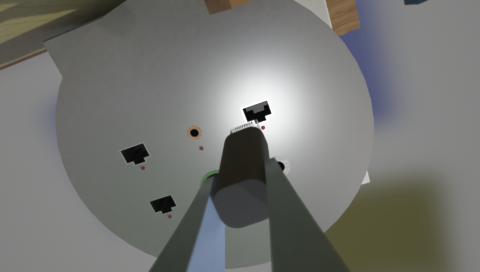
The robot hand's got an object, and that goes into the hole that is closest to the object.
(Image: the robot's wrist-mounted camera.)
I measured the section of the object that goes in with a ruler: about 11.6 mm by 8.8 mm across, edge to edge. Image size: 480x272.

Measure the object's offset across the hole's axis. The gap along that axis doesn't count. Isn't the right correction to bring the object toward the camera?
Yes
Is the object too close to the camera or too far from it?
Too far
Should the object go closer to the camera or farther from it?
Closer
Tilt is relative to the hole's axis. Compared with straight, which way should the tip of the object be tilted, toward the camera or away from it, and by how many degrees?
Toward the camera, 3°
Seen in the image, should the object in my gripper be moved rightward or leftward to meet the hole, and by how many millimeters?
Rightward, 5.3 mm
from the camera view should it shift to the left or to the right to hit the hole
to the right
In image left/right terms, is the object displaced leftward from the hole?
Yes
